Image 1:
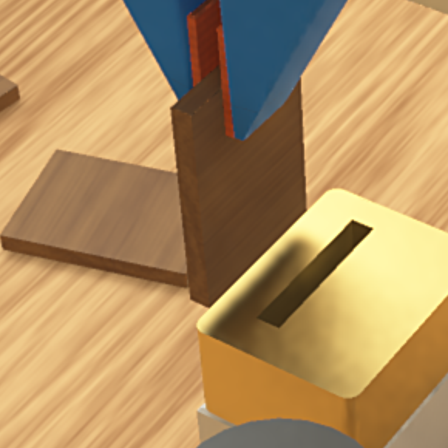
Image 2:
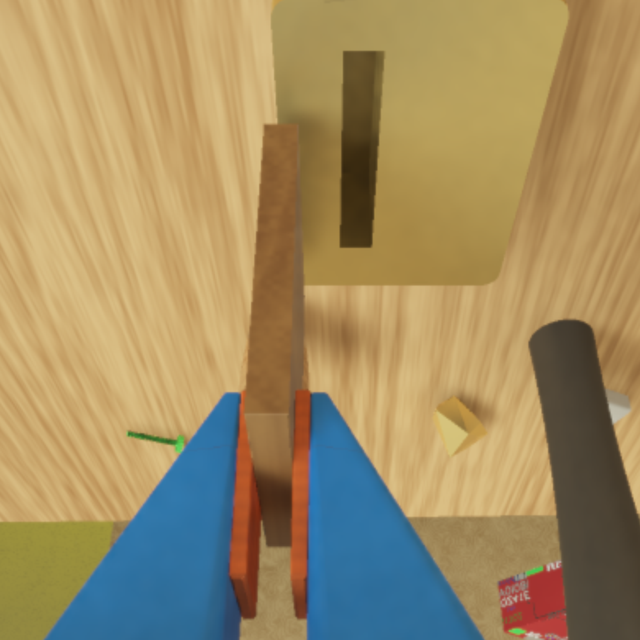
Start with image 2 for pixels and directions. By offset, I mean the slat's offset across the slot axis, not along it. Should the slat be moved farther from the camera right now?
No
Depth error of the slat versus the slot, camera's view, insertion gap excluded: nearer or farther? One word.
farther
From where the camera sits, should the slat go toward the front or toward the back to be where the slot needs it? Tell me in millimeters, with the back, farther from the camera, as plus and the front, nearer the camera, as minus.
-8.2 mm
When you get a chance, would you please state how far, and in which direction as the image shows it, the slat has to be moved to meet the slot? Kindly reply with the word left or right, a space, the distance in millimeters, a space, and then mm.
right 12.7 mm
